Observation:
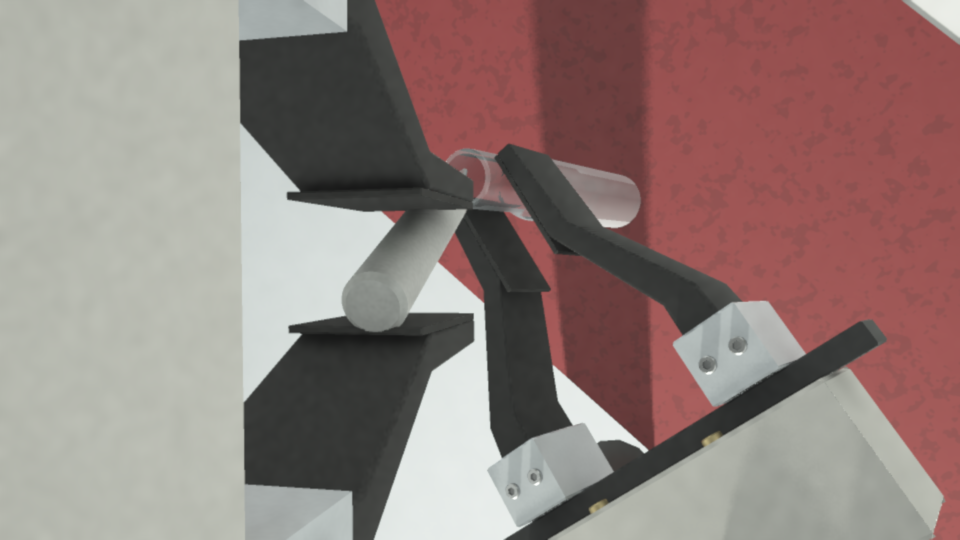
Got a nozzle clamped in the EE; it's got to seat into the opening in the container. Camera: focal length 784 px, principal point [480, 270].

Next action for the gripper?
Swing the nozzle's back end 15.6° up in the image and 26.4° away from the camera, pivoting on its tip. Move the nozzle 6.9 mm away from the camera. Then push it straight in.
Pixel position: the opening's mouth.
[464, 178]
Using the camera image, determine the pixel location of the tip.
[464, 171]
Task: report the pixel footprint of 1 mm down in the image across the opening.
3.8
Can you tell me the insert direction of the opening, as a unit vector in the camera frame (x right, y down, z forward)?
[0.54, -0.01, 0.84]
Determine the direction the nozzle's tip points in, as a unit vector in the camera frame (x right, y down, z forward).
[0.15, -0.36, 0.92]
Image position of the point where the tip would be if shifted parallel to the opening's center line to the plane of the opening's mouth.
[487, 174]
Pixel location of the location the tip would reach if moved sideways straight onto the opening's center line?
[441, 174]
